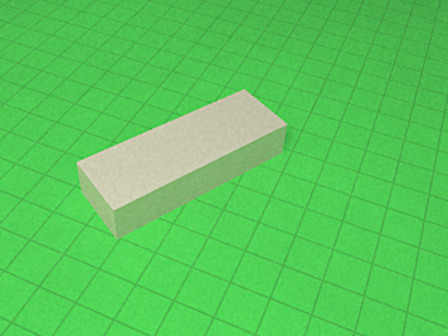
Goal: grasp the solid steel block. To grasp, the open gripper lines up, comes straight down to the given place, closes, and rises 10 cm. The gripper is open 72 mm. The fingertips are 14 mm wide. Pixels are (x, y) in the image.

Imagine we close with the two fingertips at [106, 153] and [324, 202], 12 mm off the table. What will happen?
A finger hits the solid steel block on the way in.
